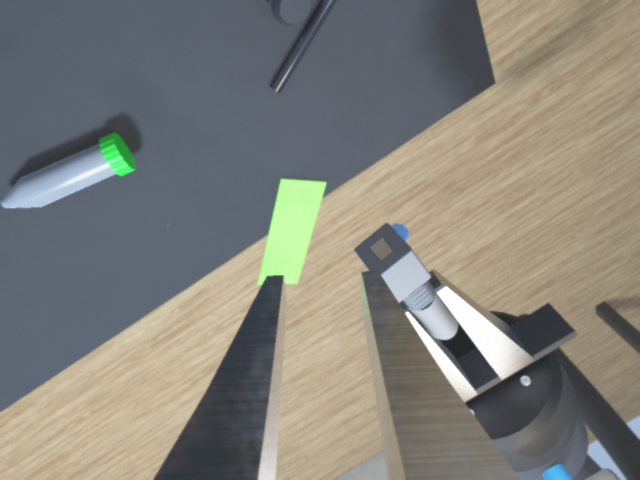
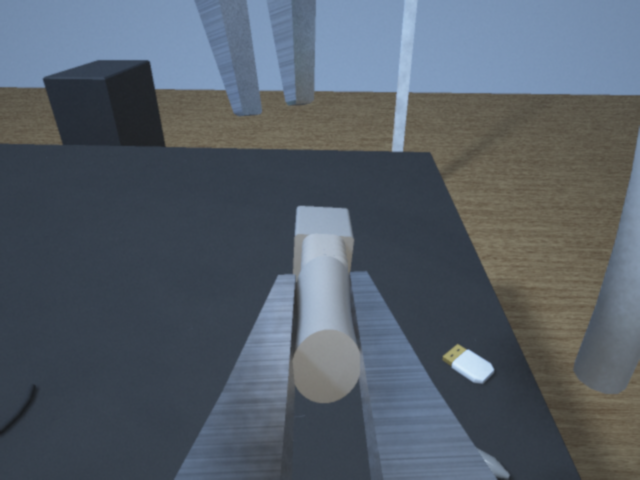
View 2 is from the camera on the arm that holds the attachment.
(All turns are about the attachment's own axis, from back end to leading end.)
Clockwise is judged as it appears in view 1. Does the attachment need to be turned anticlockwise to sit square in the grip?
no
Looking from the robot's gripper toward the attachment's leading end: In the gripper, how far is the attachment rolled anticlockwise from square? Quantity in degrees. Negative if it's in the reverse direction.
-6
